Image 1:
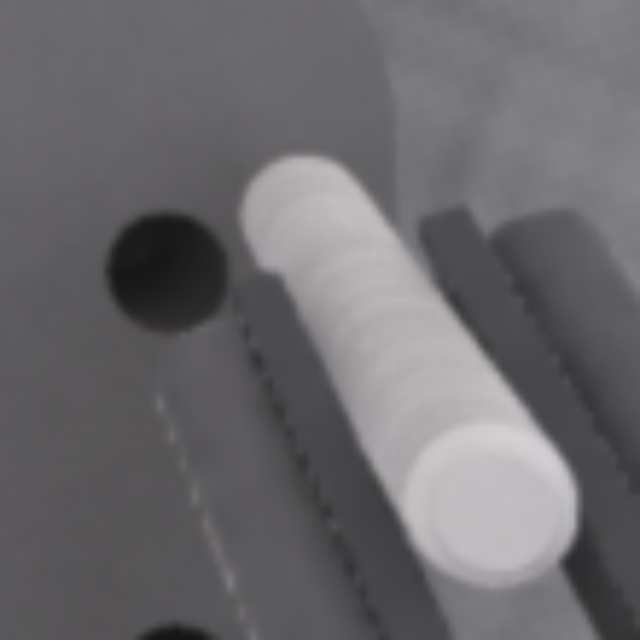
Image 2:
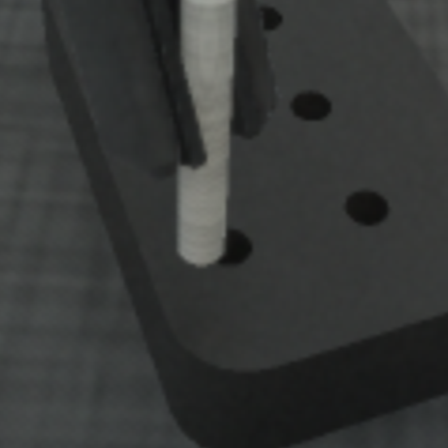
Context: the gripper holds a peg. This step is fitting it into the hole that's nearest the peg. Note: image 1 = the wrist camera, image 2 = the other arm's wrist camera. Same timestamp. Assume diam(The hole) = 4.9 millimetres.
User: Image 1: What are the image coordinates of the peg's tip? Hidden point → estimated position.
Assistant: (302, 213)
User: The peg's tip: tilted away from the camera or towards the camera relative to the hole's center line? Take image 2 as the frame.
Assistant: towards
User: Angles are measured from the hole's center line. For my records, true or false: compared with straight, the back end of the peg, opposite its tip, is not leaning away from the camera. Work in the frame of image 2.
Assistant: False
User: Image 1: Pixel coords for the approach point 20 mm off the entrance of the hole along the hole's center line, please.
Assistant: (272, 375)
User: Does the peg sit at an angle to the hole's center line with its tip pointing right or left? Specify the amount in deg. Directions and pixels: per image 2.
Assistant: left, 1 deg
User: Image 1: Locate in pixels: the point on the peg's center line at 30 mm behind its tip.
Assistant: (473, 477)
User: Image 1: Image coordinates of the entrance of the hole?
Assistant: (167, 272)
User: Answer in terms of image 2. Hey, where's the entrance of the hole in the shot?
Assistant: (229, 247)
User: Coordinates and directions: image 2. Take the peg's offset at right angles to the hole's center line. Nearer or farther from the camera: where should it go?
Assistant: farther
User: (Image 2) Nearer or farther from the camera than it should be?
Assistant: nearer
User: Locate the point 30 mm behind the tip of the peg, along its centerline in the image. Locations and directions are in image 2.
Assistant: (208, 11)
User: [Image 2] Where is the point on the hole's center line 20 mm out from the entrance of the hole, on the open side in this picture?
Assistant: (232, 120)
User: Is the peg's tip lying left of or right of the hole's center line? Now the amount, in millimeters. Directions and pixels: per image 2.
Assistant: left, 2.9 mm
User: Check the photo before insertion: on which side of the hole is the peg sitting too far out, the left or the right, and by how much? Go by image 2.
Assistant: The left, 2.9 mm
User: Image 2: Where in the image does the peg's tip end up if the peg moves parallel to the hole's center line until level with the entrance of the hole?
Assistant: (201, 281)
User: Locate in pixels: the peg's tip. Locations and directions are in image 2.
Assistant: (201, 252)
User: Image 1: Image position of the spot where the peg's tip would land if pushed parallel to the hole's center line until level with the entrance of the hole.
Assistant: (274, 193)
